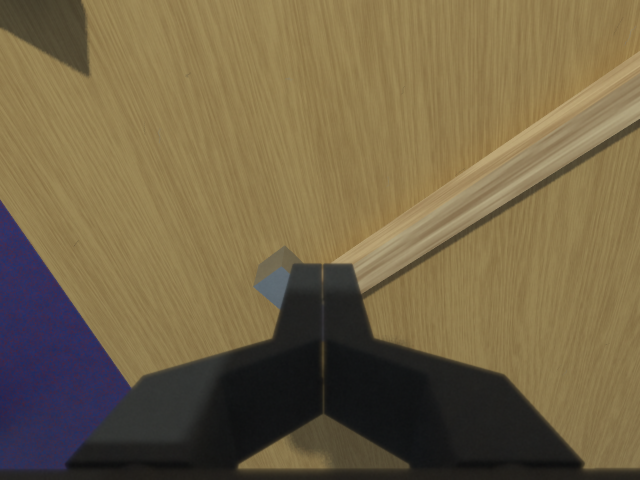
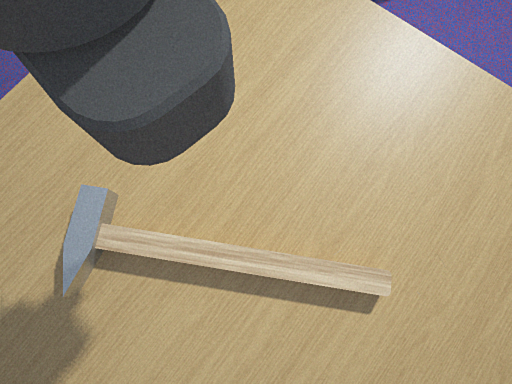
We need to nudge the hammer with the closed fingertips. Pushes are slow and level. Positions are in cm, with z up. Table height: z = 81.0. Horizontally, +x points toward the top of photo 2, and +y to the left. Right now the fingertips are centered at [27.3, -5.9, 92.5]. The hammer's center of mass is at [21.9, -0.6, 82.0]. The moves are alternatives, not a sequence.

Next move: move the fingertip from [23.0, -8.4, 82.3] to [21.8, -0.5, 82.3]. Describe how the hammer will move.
It slides, and turns clockwise by about 30° (seen from above).

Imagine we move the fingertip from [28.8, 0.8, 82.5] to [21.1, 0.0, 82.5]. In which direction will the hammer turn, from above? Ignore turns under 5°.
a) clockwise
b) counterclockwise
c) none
b

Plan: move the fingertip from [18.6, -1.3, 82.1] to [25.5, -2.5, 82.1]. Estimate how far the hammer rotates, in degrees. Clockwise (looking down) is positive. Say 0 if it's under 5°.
-58

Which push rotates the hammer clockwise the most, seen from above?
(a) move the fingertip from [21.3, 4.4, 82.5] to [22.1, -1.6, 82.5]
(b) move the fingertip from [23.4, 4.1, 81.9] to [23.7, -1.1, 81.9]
(b)

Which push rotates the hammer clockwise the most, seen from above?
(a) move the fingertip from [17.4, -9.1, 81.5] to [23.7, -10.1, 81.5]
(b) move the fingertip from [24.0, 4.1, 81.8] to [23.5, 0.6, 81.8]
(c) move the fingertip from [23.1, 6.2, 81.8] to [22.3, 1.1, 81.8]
(b)
